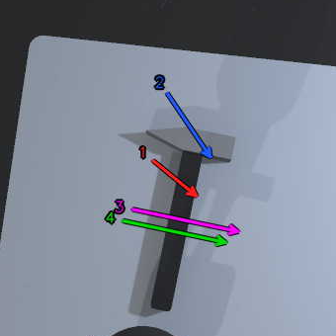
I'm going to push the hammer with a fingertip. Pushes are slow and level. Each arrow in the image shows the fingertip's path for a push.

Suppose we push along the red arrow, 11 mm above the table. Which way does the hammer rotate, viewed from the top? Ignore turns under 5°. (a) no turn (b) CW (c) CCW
c

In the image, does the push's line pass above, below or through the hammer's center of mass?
Below it

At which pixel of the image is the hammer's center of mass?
(195, 151)

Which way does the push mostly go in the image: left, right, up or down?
right

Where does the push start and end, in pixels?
From (153, 161) to (196, 195)
